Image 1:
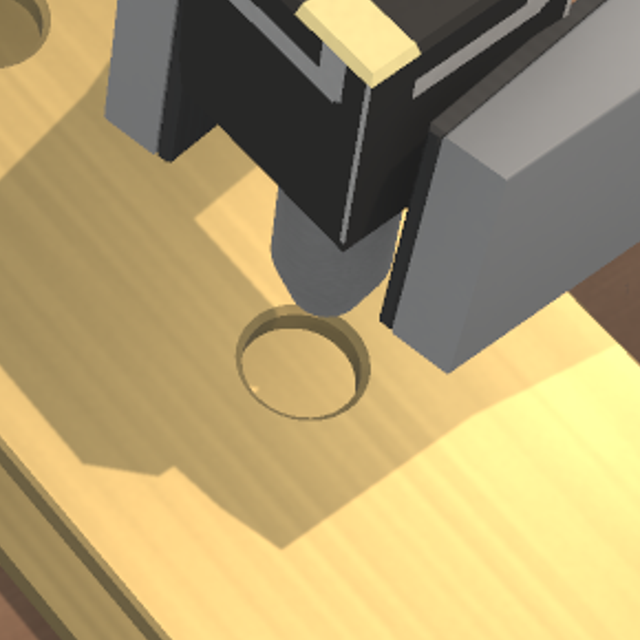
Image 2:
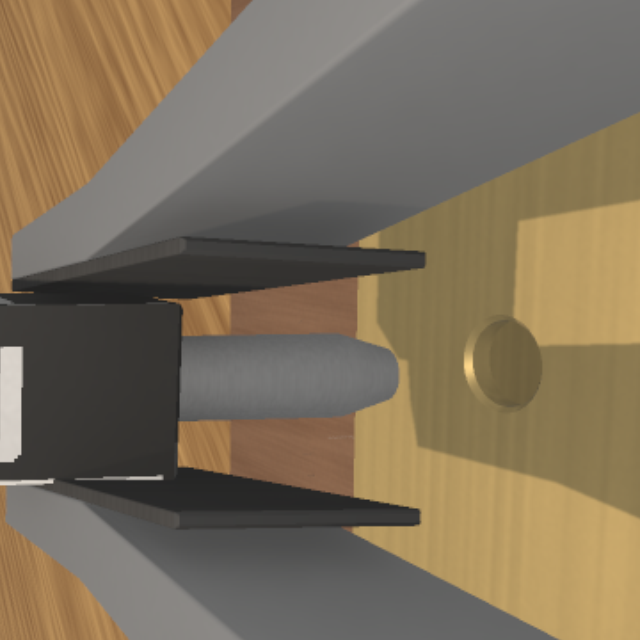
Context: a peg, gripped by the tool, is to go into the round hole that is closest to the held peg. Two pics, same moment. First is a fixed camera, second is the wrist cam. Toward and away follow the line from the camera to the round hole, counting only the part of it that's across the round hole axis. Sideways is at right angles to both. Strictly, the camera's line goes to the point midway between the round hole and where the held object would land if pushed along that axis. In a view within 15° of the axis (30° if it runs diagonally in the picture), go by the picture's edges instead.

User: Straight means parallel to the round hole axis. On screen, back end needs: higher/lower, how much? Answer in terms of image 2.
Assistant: Lower, 3.6°
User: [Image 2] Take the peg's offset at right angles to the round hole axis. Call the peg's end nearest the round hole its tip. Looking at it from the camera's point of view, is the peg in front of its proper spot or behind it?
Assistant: behind
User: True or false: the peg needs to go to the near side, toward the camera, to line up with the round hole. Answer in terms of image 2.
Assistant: True
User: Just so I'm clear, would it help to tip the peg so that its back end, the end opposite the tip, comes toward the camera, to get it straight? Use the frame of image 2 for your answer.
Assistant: Yes
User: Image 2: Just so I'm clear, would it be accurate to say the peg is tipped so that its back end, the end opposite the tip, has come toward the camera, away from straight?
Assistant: No
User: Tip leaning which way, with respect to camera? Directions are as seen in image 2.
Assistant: Toward the camera.
